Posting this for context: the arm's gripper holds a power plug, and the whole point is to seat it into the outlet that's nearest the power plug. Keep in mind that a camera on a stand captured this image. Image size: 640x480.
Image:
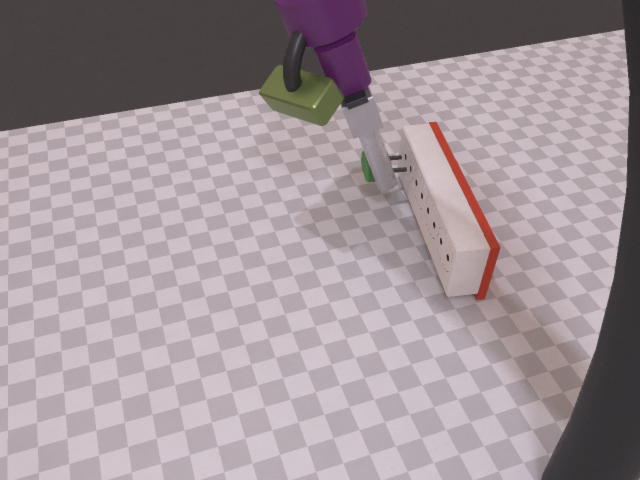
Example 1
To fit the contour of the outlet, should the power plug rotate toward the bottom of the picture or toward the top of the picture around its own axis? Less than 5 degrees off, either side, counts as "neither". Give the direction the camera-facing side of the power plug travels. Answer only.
neither
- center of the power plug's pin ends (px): (403, 163)
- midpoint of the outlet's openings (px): (408, 163)
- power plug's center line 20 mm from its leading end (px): (383, 164)
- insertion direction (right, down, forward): [0.99, -0.10, 0.12]
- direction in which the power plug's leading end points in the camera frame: [0.99, -0.09, 0.13]
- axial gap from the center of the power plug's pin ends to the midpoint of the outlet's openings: 4.2 mm
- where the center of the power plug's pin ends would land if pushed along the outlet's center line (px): (408, 162)
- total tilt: 0 degrees
